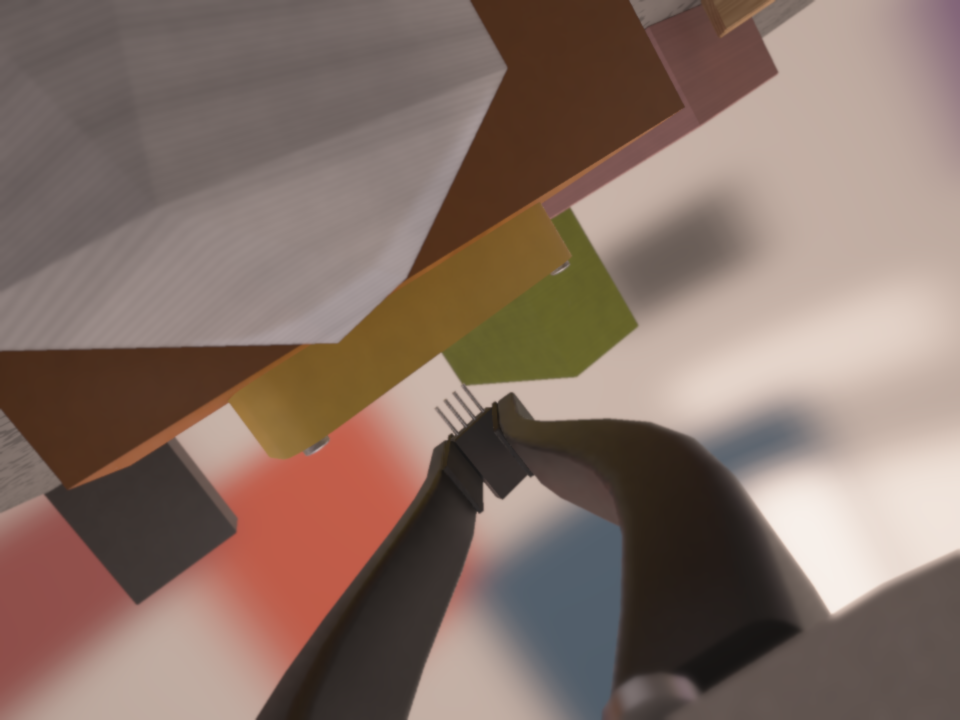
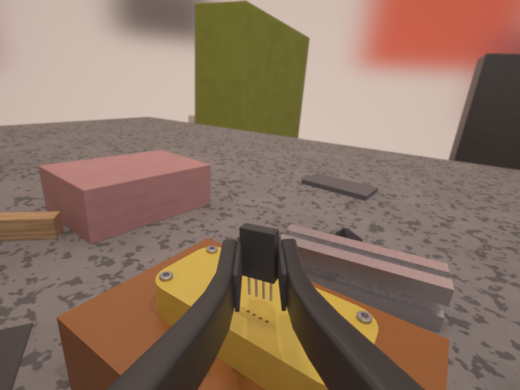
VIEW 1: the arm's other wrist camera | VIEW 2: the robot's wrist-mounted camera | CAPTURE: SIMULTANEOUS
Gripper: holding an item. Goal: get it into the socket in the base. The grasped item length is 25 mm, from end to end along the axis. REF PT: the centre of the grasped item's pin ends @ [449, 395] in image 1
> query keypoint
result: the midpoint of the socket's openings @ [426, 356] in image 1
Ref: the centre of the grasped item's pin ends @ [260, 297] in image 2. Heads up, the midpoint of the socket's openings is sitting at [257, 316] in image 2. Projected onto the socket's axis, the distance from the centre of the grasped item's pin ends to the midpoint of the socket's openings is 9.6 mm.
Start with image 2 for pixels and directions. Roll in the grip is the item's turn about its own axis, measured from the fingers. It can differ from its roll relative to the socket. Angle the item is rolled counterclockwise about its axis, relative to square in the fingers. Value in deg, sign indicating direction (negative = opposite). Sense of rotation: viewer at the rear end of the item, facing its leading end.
-26
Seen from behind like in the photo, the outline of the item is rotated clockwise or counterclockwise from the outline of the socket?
counterclockwise
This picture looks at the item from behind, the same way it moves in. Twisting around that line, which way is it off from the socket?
Counterclockwise.
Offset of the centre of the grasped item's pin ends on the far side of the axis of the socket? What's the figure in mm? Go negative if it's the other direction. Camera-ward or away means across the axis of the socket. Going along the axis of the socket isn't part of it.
-2.1
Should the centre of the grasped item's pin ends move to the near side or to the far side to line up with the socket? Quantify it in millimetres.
2.1 mm to the far side
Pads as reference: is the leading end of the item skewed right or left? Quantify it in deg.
0°
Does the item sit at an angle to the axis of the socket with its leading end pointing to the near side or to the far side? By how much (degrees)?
0°
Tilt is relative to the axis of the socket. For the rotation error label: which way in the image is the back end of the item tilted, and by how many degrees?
Left, 5°
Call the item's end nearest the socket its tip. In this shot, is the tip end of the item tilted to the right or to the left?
It's tilted to the right.
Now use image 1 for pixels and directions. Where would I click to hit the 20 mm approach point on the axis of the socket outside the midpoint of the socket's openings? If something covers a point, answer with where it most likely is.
[476, 431]
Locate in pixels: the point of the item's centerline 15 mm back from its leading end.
[491, 449]
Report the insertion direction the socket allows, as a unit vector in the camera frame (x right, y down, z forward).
[-0.53, -0.83, -0.16]
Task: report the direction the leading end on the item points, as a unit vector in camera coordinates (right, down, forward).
[-0.61, -0.78, -0.15]
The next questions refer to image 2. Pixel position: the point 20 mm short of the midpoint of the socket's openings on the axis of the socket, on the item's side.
[261, 265]
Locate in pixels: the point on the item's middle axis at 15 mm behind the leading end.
[259, 256]
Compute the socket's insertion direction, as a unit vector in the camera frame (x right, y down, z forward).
[-0.07, 0.94, 0.34]
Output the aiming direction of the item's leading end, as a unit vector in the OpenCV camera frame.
[0.02, 0.94, 0.34]
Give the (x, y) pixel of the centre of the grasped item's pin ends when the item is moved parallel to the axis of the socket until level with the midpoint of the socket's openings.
[258, 320]
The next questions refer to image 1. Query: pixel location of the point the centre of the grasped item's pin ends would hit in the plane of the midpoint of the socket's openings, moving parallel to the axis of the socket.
[424, 358]
